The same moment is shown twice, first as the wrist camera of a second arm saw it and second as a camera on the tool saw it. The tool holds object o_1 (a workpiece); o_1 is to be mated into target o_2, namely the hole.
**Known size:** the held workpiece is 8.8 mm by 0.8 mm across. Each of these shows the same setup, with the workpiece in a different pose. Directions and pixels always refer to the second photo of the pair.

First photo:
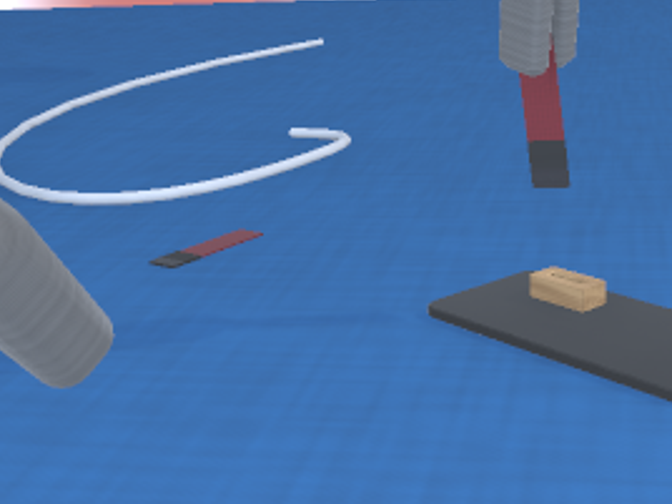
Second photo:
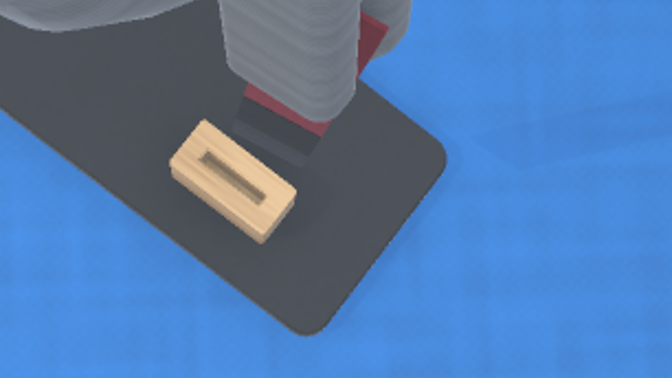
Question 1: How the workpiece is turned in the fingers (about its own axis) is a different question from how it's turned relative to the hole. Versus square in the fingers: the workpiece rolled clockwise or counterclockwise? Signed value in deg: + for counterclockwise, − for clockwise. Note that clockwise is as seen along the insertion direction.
14
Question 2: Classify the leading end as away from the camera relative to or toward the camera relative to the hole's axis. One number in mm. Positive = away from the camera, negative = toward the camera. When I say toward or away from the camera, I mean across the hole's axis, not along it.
-2.6

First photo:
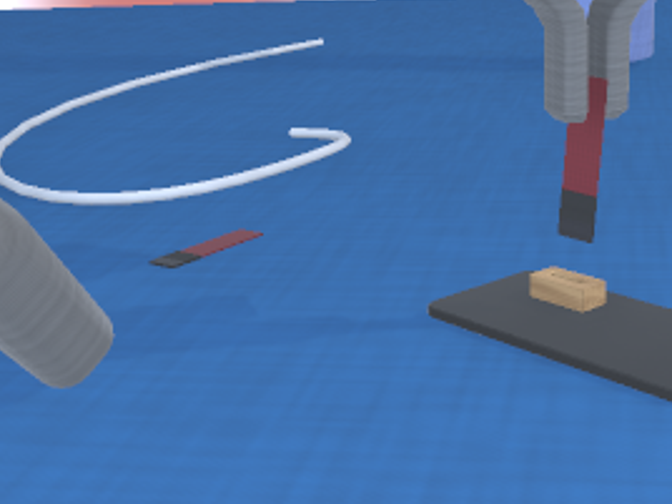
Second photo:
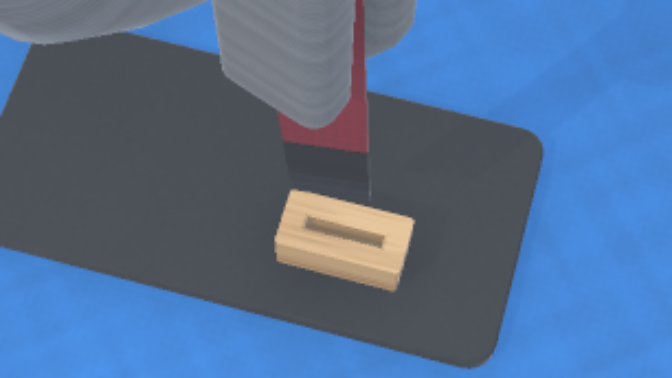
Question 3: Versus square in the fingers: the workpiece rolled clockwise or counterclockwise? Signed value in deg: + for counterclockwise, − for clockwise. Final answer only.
25
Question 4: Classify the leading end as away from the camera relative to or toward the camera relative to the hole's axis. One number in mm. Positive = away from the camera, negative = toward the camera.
-0.1

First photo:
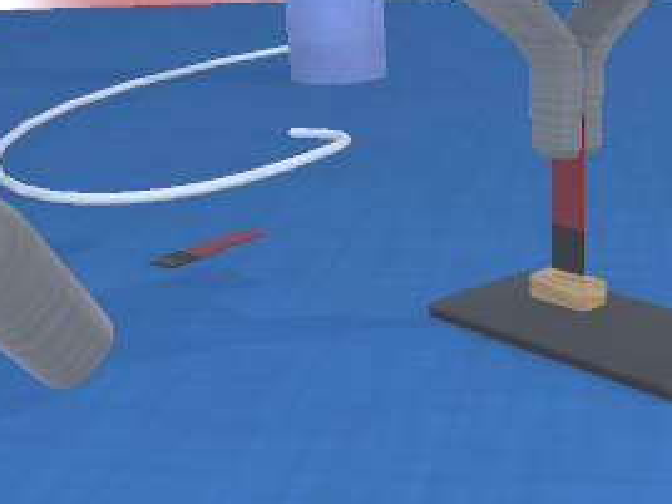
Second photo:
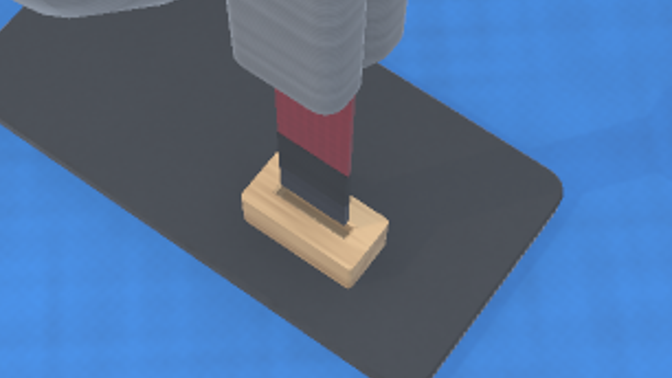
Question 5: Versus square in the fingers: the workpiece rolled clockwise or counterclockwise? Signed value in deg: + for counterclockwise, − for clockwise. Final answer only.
0
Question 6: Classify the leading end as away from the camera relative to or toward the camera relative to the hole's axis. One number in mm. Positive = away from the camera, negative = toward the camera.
0.0

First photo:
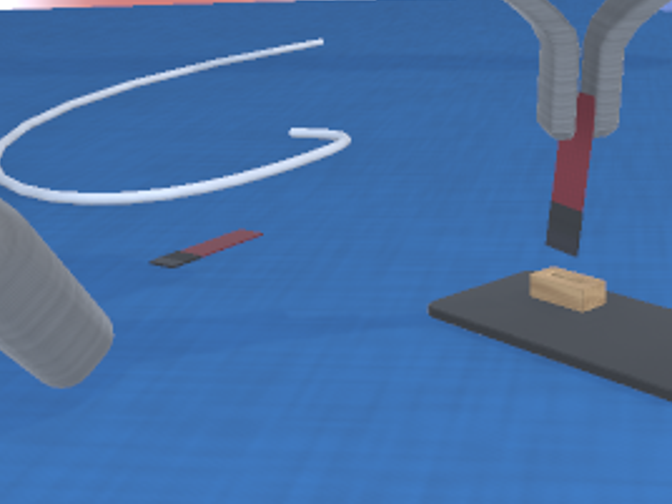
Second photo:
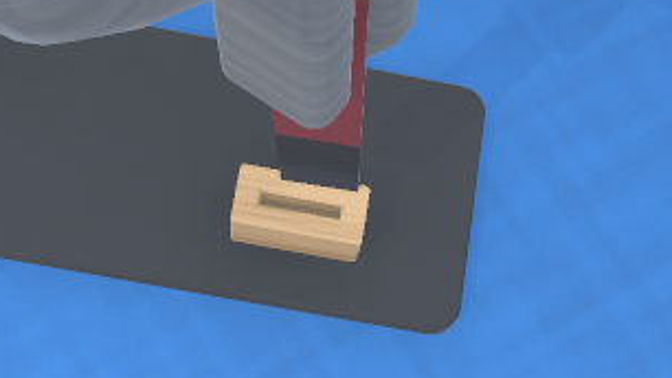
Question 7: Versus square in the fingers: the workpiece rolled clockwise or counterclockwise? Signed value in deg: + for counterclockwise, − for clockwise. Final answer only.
26

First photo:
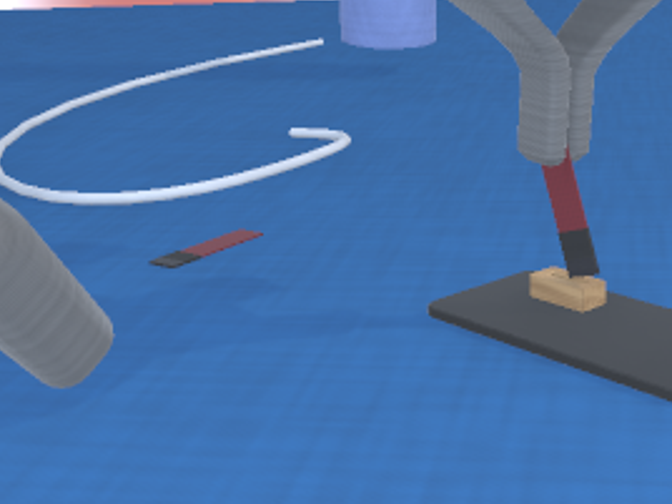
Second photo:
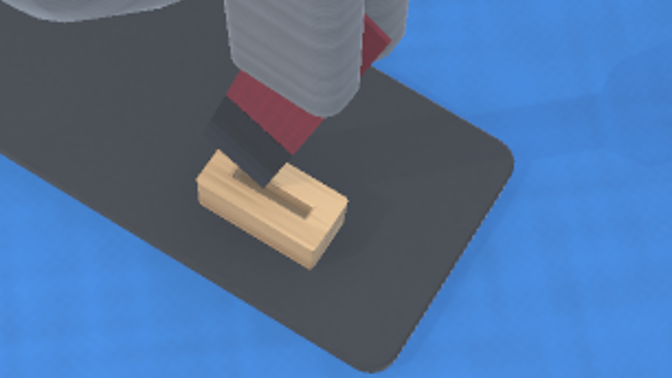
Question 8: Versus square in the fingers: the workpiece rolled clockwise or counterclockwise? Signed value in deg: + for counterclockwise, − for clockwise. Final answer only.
0
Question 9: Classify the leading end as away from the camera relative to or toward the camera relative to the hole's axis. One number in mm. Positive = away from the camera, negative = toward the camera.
2.9
